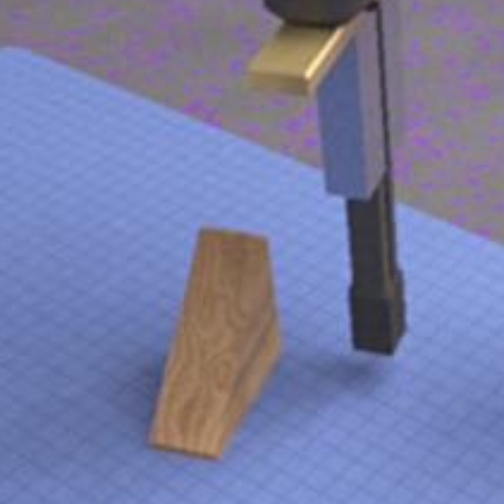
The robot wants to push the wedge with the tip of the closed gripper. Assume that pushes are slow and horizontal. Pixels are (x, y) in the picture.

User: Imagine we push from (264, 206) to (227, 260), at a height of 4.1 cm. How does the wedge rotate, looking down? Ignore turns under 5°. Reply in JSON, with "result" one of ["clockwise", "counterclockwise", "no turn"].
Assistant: {"result": "no turn"}

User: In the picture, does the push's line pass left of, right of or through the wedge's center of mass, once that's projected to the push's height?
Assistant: Through it

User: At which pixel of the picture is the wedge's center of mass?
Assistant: (222, 343)

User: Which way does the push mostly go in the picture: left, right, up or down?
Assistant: down
